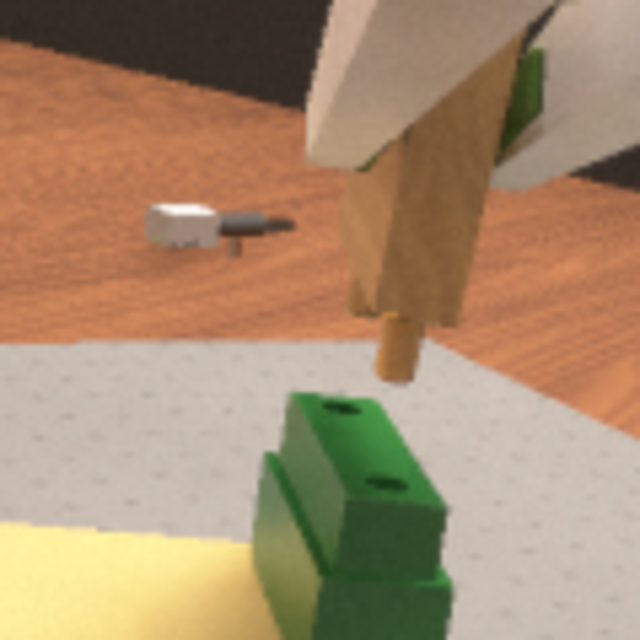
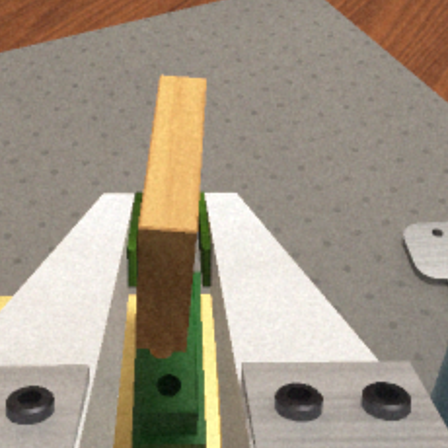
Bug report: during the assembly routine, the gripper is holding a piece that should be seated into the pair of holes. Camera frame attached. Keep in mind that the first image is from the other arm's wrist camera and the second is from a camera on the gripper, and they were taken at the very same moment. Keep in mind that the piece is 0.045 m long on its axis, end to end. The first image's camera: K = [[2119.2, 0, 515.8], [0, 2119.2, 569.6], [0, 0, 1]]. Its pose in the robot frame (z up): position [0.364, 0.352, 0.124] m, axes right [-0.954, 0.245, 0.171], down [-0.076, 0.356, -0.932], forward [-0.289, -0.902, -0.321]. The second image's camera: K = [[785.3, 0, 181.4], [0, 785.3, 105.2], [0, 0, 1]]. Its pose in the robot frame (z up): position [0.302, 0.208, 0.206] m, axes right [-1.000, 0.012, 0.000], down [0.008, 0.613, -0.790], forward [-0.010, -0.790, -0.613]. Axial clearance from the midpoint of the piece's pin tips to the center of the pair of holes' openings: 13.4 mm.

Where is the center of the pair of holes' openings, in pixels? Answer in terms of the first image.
(363, 443)
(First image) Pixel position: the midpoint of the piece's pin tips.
(377, 345)
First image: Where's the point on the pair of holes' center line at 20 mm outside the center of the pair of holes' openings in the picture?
(386, 296)
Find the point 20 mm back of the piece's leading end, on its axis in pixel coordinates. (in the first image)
(409, 195)
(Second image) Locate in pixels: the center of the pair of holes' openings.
(168, 324)
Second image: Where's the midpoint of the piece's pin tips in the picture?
(167, 289)
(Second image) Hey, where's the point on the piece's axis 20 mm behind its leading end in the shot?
(170, 230)
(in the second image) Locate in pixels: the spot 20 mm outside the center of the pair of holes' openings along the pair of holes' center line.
(167, 270)
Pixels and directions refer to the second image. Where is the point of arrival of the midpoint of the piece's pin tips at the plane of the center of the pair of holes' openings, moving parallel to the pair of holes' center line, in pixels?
(167, 324)
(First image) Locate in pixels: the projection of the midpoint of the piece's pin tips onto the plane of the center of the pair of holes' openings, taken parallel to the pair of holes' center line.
(362, 443)
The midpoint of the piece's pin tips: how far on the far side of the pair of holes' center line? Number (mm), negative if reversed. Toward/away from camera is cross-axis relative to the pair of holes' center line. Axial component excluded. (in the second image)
0.0
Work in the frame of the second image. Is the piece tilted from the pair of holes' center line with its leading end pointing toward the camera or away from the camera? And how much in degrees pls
0.4 degrees away
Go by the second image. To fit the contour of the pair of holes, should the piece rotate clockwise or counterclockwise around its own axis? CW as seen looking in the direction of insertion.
Counterclockwise
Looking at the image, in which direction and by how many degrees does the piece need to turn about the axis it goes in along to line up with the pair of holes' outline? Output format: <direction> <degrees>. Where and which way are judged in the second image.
counterclockwise 4.2
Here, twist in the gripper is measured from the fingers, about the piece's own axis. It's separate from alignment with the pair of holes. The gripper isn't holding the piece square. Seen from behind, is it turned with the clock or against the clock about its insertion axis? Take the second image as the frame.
It's turned with the clock.
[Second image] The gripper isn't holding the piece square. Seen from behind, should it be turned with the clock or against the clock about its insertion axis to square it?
It should be turned against the clock.
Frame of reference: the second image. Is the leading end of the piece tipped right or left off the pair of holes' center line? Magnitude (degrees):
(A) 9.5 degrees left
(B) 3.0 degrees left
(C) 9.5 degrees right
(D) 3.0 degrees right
B
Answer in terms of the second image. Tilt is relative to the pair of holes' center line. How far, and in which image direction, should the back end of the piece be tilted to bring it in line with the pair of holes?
3.0° to the left
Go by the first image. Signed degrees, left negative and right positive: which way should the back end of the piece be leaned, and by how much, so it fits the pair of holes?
-3.0°
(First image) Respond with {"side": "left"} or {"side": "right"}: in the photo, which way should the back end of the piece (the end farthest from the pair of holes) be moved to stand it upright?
{"side": "left"}
